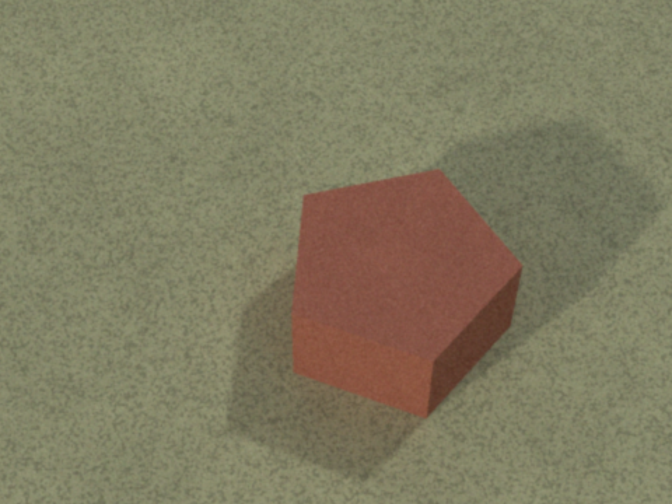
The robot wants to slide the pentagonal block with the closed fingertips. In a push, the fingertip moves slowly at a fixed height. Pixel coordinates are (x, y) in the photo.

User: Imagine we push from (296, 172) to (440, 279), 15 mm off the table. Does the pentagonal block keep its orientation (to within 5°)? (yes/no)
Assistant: no
